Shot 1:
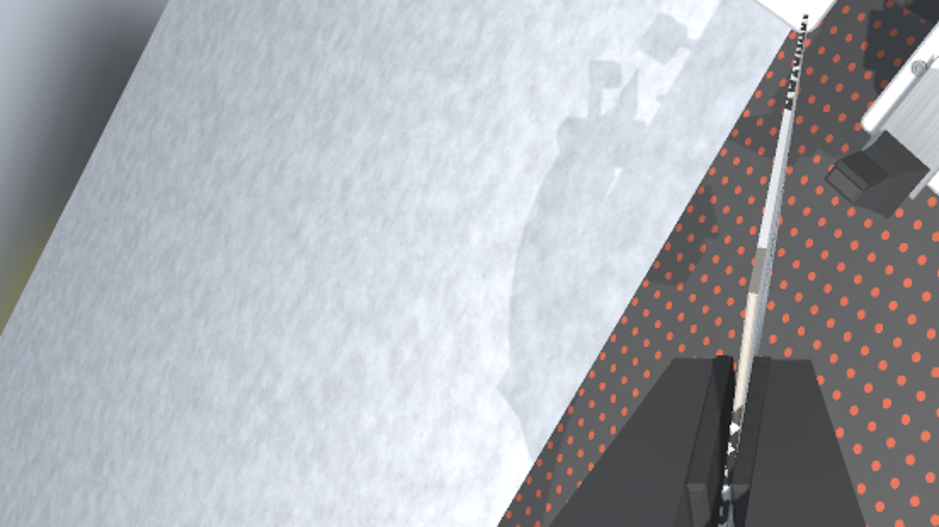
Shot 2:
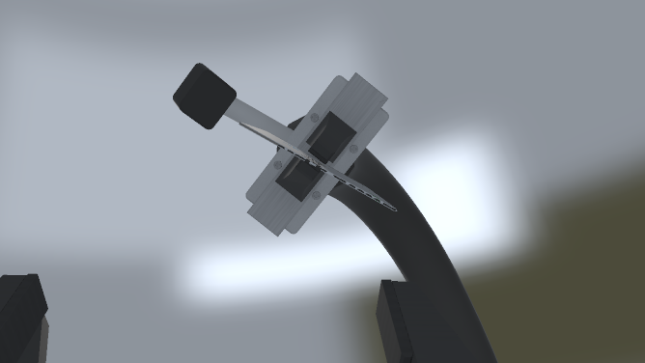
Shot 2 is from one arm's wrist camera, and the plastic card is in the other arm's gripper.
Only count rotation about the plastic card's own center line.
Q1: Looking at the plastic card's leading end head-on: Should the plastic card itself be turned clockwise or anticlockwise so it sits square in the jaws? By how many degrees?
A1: clockwise, 9.2°
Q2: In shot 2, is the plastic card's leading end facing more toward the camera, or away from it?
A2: toward
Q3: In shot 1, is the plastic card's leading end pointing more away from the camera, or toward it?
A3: away
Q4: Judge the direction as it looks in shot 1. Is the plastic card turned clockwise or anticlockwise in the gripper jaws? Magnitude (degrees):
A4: clockwise, 9.2°
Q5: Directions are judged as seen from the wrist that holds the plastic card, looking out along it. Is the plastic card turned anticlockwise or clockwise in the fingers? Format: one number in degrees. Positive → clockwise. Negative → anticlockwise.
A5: 9.2
